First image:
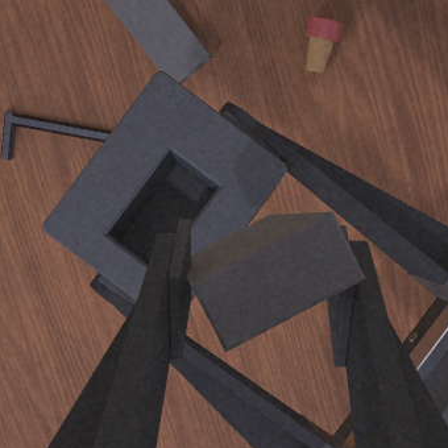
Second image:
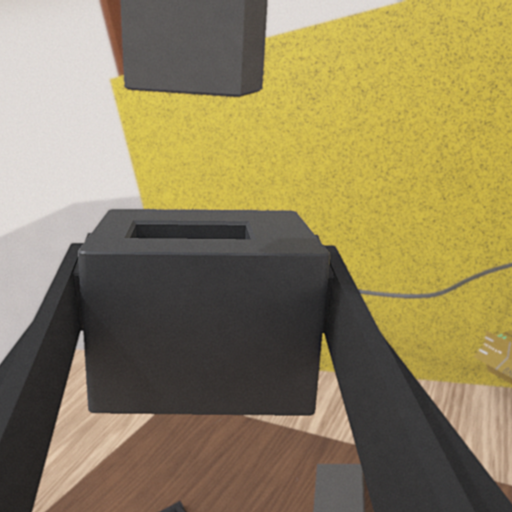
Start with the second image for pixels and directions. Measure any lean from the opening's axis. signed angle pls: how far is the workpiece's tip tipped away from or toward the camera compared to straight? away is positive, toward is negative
+5.9°
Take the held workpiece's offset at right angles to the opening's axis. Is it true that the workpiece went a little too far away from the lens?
No
